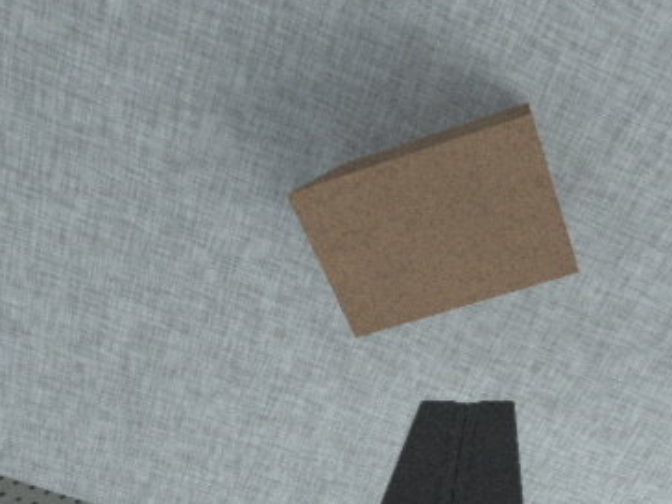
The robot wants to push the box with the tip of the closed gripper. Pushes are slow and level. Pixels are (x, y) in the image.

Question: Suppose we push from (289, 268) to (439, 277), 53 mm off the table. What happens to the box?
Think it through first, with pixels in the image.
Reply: In the image, it goes mostly right.
The center of mass is at (447, 213). Projected to the push's height, it's at (441, 225).
The push's line passes below the center of mass.
Pushing right, below the center of mass, turns it counterclockwise.
Answer: It slides, and turns counterclockwise by about 20° (seen from above).
